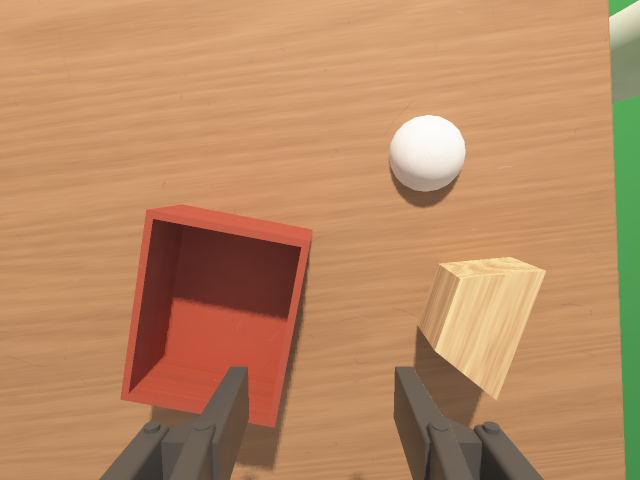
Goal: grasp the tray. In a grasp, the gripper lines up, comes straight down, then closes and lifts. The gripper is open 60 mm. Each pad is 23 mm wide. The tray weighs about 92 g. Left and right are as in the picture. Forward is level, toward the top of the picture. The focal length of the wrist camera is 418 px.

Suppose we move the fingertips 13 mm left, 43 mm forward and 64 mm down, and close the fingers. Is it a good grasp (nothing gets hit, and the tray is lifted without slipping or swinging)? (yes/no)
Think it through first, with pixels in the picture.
Open fingertips: (243, 261) and (352, 261)
Their height above the table: 41 mm
Way in: clear.
The fingers overlap it by 13 mm from their tips.
Width at the pads: 7 mm
Once gripped, the pads press on it head-on.
Weight: about 92 g
Center of mass: (226, 304), 57 mm horizontally from the middle of where it's gripped
The pads can hold that.
Answer: yes

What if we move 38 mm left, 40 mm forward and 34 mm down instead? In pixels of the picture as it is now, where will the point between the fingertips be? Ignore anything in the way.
(241, 279)

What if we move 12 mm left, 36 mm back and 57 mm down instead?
(299, 403)

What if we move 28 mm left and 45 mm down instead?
(268, 349)

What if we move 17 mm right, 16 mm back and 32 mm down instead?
(355, 391)
